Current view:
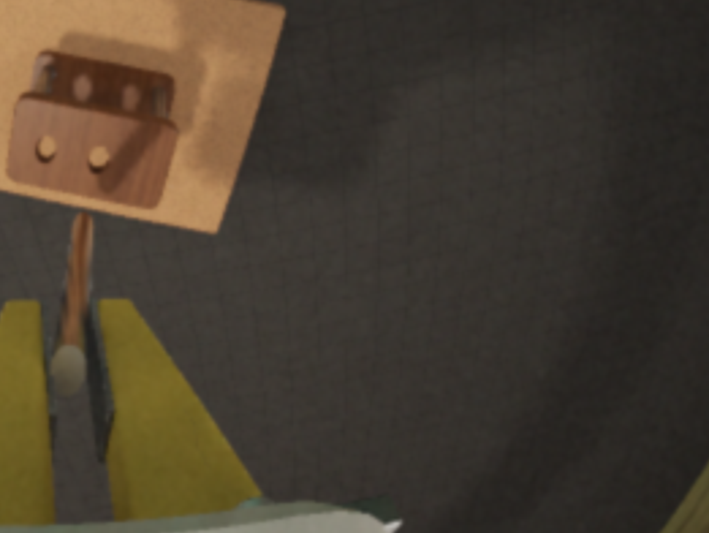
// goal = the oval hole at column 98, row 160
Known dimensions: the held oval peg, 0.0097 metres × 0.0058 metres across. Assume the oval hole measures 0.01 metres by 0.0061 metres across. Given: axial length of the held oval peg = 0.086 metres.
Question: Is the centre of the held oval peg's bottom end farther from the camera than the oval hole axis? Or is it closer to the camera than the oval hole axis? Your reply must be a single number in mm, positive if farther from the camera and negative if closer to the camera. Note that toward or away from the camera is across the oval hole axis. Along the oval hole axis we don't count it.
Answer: 11.0
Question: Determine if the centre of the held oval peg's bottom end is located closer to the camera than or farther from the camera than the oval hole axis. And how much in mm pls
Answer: Farther, 11.0 mm
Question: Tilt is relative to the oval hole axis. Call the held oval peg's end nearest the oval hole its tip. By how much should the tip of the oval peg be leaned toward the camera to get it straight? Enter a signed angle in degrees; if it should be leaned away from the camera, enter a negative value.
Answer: 21°
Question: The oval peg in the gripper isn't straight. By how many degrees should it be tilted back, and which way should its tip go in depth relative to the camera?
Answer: 21°, tip toward the camera
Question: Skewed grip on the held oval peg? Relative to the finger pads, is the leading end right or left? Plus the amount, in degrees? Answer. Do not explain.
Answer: Right, 9°
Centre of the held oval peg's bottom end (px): (82, 228)
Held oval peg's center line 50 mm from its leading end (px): (76, 292)
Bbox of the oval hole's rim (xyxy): [87, 146, 108, 174]
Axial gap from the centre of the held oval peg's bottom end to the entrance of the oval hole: 20.0 mm
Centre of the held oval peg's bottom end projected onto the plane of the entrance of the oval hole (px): (89, 190)
